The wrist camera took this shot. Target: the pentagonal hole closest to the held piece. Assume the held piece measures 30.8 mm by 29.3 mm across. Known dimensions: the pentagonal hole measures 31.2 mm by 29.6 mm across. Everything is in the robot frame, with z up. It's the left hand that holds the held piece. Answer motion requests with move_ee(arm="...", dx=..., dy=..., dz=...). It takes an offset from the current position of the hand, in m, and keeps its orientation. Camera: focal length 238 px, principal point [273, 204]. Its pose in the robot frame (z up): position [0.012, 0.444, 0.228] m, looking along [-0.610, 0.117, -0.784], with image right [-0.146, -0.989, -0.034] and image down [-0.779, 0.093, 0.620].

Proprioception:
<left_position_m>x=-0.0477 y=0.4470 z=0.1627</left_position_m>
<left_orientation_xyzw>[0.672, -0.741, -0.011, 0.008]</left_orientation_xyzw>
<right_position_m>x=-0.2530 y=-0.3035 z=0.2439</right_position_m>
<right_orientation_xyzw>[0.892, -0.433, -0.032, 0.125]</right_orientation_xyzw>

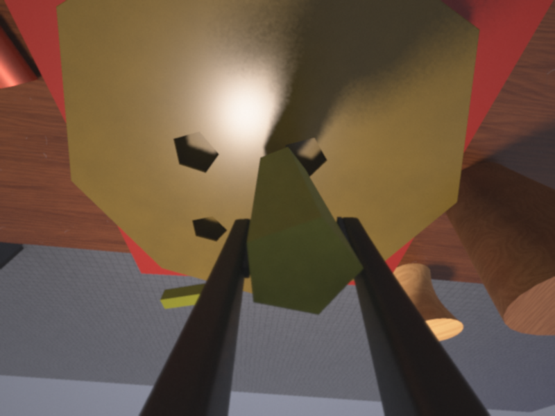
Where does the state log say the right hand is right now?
x=-0.2530 y=-0.3035 z=0.2439
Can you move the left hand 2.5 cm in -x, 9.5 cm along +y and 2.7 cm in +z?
move_ee(arm="left", dx=-0.0250, dy=0.0950, dz=0.0270)
